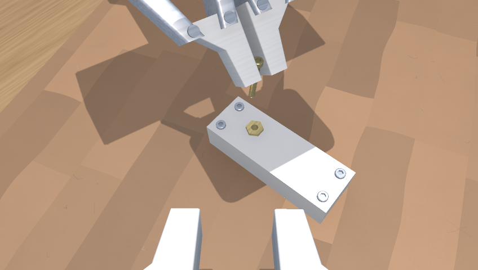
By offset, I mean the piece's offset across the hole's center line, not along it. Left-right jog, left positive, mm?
-1.5 mm

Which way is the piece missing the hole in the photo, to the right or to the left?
It's missing it to the left.

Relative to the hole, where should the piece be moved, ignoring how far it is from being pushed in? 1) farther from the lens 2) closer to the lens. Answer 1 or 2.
2

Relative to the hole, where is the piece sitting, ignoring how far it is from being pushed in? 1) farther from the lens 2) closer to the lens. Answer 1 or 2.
1

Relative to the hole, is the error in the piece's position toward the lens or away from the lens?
Away from the lens

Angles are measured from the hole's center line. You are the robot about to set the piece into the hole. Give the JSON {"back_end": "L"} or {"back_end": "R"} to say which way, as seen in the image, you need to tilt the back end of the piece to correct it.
{"back_end": "L"}

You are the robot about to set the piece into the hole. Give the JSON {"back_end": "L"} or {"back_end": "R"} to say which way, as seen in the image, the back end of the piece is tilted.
{"back_end": "R"}
